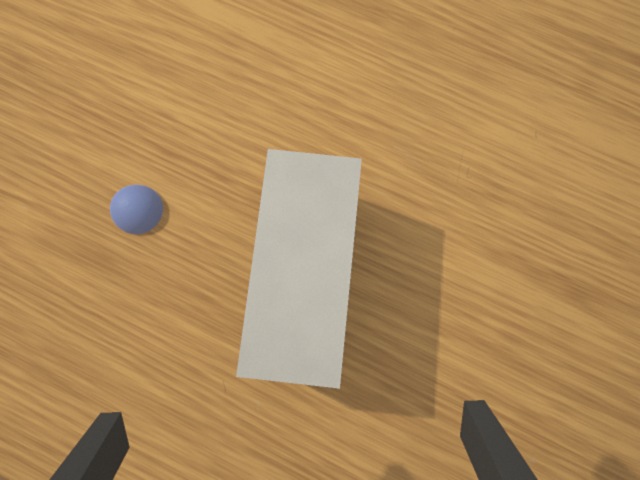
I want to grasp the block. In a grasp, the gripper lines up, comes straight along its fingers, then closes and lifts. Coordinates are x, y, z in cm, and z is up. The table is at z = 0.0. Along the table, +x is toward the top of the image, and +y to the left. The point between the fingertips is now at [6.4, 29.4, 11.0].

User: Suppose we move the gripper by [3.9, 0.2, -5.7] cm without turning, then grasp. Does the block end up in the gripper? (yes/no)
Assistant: yes

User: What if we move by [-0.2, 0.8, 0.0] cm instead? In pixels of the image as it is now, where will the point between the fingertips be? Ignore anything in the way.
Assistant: [268, 430]

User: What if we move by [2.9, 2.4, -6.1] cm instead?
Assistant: [251, 319]

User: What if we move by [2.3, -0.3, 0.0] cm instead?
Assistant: [306, 346]

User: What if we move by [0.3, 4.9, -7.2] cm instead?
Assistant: [199, 375]
